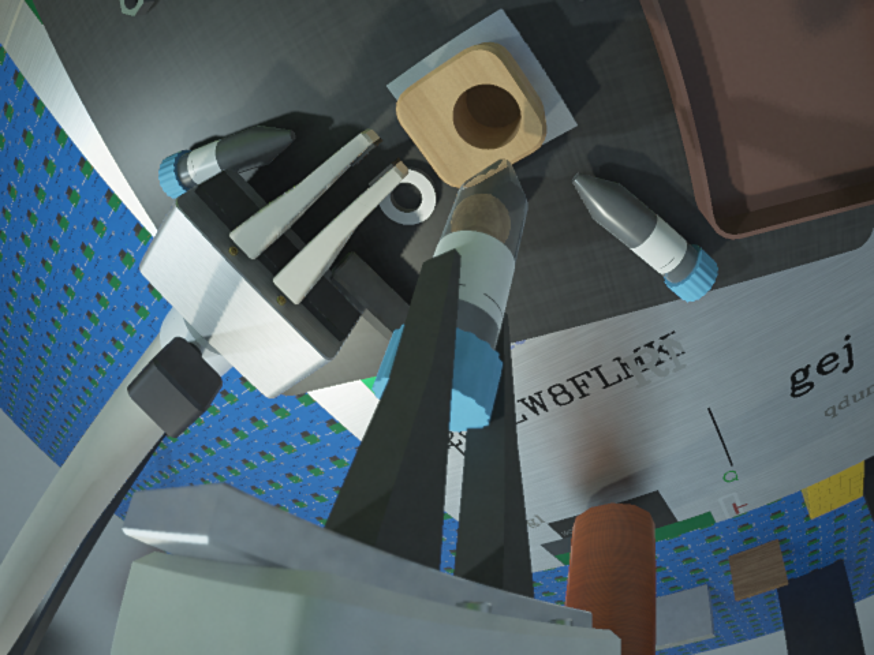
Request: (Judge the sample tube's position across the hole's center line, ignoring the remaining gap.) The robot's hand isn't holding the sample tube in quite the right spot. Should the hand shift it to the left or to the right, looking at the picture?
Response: It should shift it to the left.

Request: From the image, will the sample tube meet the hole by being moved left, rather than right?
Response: Yes

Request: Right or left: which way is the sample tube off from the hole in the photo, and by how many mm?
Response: Right, 7.6 mm

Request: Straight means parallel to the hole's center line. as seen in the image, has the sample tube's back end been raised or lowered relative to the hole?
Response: it's been lowered.

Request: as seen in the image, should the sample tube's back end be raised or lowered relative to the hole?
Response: it should be raised.

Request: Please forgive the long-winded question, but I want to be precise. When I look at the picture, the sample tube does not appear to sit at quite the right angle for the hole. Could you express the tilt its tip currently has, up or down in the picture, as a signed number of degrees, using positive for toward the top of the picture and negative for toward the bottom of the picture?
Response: +20°

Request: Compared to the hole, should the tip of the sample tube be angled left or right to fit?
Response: Left.

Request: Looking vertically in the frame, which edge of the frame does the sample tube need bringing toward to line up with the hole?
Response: The top edge
